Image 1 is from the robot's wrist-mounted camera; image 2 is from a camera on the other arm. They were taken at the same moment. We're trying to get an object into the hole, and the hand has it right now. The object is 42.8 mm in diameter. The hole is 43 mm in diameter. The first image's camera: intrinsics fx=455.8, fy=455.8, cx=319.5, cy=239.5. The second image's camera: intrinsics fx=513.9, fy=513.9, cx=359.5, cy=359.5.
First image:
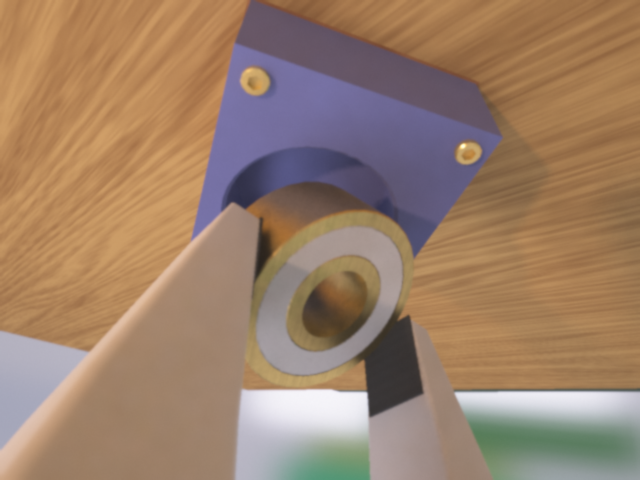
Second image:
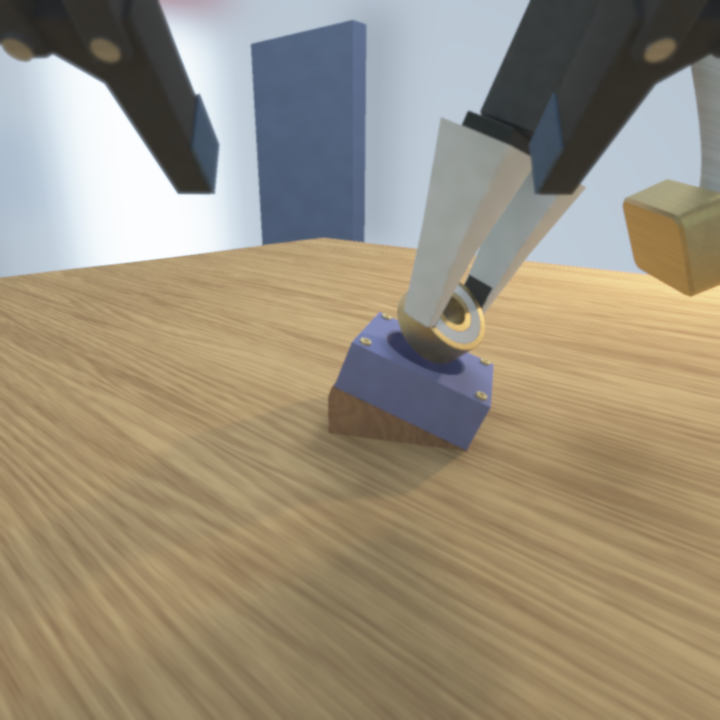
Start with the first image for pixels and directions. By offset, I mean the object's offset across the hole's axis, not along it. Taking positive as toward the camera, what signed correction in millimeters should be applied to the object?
+2.6 mm
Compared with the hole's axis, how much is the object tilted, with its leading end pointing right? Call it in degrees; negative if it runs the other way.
-30
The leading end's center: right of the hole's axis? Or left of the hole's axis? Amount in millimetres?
Left, 2.4 mm
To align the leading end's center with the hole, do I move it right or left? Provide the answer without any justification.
Right
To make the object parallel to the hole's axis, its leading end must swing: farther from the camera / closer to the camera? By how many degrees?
Closer, 17°
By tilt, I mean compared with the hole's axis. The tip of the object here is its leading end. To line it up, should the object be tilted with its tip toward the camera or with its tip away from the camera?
Tilt it 17° with its tip toward the camera.
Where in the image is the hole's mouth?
(309, 222)
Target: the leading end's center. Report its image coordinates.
(297, 267)
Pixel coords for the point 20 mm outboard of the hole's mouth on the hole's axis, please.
(306, 282)
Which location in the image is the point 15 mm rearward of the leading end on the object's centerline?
(330, 299)
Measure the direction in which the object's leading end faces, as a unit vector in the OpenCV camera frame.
[-0.51, -0.42, 0.75]
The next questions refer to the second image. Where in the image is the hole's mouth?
(425, 351)
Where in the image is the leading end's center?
(430, 325)
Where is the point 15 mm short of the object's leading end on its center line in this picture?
(450, 312)
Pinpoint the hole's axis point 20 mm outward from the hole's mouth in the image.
(441, 317)
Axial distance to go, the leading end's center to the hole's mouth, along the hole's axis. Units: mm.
13.2 mm
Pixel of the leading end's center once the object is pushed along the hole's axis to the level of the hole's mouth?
(420, 347)
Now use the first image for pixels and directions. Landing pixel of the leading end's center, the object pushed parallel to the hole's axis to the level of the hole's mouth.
(299, 229)
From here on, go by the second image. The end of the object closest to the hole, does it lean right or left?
It leans left.
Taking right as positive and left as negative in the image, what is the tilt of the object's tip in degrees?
-23°
